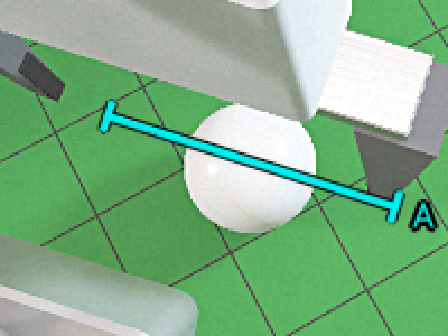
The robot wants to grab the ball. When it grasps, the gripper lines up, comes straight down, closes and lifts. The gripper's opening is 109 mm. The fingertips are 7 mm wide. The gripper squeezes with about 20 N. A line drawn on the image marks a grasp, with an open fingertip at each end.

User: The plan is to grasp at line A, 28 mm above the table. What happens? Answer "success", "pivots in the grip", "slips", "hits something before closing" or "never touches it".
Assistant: success
